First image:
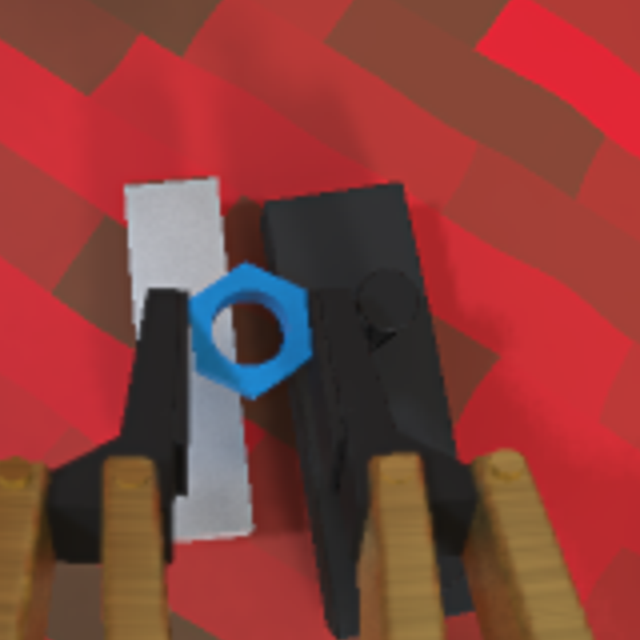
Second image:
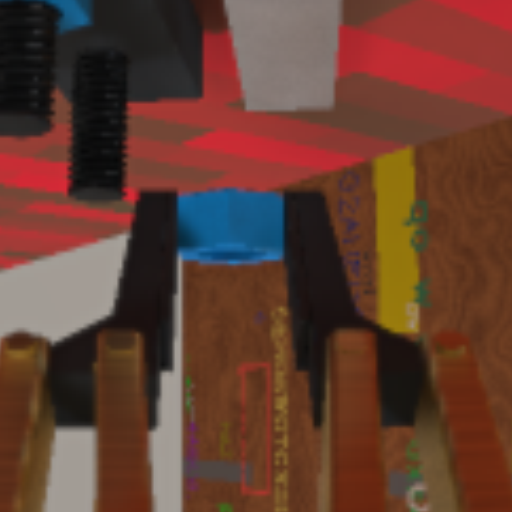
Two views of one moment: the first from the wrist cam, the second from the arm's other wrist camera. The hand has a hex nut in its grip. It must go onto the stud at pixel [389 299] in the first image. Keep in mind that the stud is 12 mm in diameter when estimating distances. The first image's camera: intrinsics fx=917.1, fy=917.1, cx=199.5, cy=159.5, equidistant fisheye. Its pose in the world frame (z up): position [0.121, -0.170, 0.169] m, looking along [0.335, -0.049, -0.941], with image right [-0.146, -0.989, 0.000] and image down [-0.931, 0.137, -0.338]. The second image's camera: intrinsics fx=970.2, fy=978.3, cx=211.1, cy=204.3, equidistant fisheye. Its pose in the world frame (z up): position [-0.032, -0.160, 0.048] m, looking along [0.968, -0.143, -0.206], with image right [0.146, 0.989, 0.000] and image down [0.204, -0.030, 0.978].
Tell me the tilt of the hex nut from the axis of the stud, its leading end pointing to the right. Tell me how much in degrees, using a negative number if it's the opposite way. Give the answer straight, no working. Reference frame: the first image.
0.0
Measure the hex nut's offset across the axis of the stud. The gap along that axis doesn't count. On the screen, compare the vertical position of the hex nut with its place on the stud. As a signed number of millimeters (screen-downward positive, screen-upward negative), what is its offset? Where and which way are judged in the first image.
+6.8 mm
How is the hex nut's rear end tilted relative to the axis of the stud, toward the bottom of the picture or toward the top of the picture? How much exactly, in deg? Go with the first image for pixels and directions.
0.0 degrees
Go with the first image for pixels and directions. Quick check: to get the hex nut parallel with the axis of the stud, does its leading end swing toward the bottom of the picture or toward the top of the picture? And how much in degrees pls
0.0 degrees
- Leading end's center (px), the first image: x=247, y=336
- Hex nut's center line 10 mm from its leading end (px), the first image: x=250, y=327
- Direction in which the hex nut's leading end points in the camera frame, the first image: [0.00, 0.34, 0.94]
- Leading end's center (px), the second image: x=231, y=200
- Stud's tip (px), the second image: x=97, y=196
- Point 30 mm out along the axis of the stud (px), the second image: x=94, y=351
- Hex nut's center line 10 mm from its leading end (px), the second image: x=231, y=253
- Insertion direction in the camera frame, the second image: [0.00, -0.98, 0.21]
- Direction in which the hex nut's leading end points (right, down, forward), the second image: [0.00, -0.98, 0.21]
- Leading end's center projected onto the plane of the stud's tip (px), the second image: x=231, y=188
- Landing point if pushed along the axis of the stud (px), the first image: x=246, y=338
